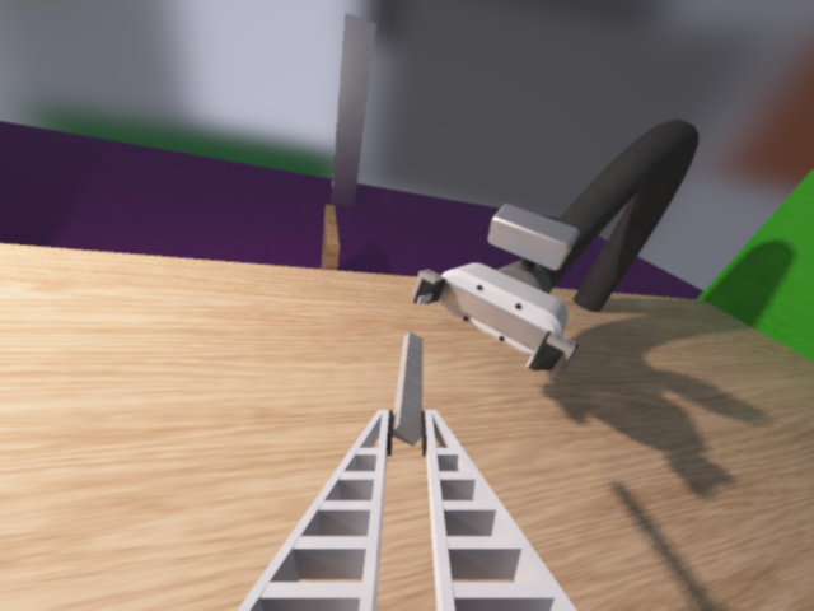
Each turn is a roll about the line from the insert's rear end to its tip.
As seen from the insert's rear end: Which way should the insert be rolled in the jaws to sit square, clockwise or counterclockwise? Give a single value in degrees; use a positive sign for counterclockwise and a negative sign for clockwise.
31
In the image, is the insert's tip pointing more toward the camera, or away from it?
away
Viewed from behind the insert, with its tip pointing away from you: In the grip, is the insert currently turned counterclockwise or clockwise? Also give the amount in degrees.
clockwise, 31°
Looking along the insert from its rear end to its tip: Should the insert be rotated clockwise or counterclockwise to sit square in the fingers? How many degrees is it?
counterclockwise, 31°
